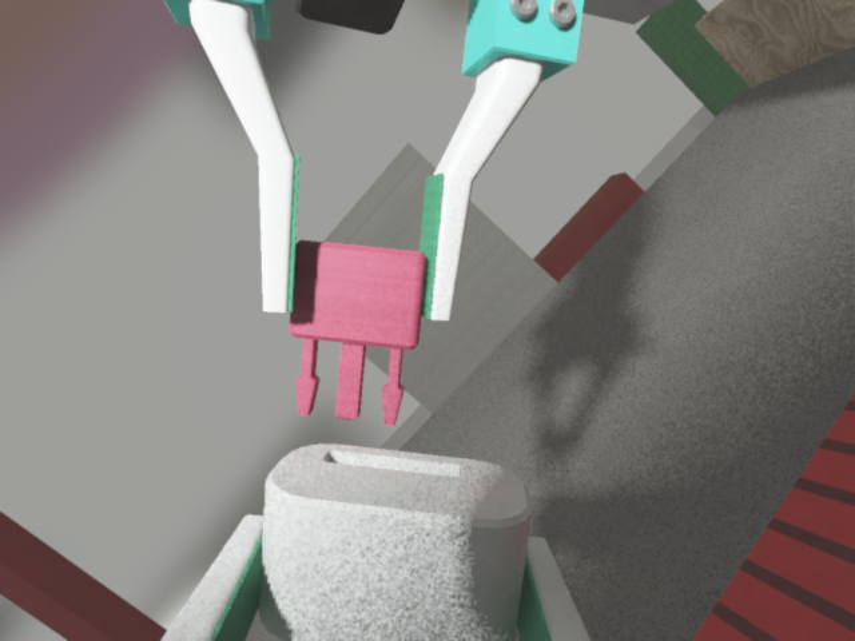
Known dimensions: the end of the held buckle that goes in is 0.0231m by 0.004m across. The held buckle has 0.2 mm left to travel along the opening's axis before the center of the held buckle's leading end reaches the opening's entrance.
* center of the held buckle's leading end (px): (347, 417)
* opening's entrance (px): (392, 463)
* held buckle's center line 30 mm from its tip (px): (359, 278)
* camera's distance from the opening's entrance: 9.6 cm
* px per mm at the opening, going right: 5.7
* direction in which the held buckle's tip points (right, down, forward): [-0.10, 0.99, 0.12]
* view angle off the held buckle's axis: 72.0°
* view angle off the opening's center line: 66.2°
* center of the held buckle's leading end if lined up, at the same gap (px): (392, 462)
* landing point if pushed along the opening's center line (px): (347, 418)
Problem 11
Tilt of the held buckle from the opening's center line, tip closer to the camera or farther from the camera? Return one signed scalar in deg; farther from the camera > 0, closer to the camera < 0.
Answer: -1.4
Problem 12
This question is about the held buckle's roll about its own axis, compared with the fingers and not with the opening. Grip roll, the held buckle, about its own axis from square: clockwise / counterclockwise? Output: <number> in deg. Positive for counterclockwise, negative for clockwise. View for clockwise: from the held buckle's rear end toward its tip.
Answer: -17.9
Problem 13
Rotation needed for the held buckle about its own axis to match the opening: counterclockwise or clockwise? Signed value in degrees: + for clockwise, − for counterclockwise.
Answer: 0.1
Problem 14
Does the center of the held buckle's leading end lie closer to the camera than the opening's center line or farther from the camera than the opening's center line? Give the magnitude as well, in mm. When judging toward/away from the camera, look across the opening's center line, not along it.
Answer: farther, 22 mm
